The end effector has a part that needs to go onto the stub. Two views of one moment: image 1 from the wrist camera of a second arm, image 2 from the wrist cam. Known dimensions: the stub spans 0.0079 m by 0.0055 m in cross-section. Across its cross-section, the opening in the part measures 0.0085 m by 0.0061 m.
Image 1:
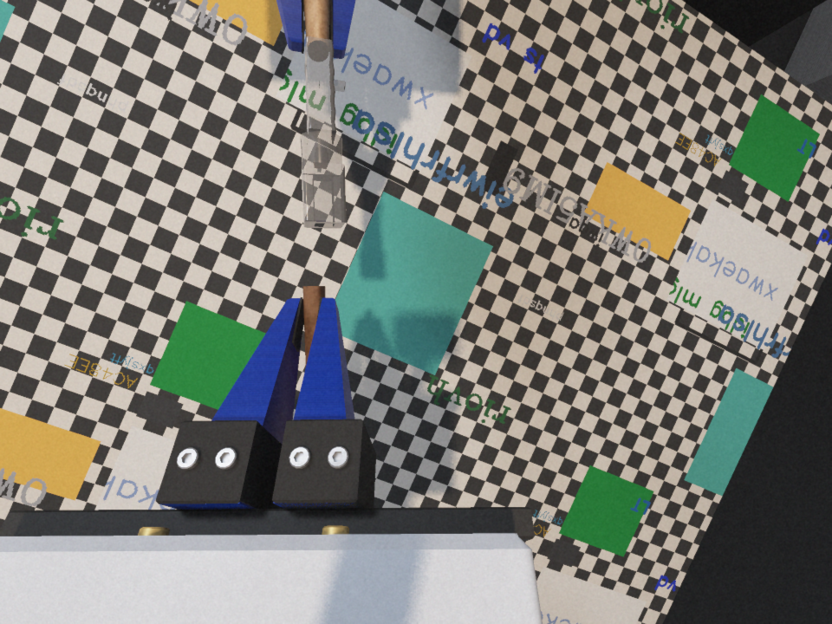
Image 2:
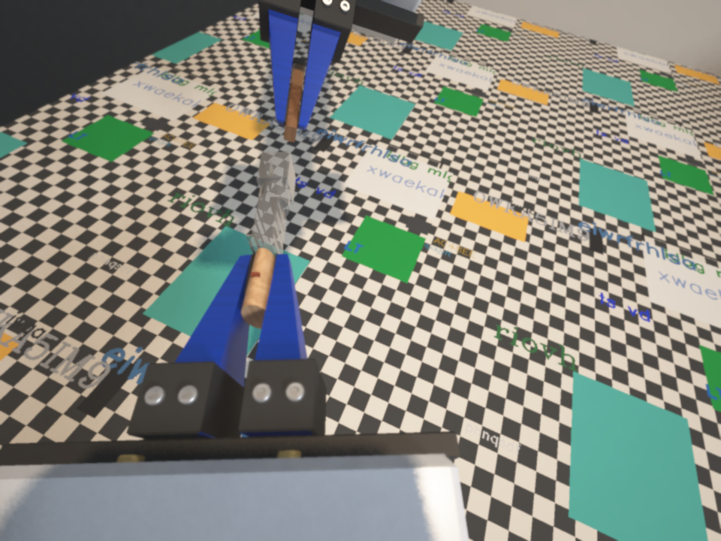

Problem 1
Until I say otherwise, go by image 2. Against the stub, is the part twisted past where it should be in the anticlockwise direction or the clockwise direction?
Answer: anticlockwise
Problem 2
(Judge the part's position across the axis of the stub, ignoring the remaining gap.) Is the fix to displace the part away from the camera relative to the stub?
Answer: No
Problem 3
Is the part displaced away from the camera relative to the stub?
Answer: Yes
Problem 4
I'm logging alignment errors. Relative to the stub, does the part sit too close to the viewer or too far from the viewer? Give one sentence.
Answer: It sits too far from the viewer.
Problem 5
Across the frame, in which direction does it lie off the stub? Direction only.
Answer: left
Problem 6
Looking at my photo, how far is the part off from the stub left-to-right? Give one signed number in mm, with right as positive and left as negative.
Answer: -3 mm
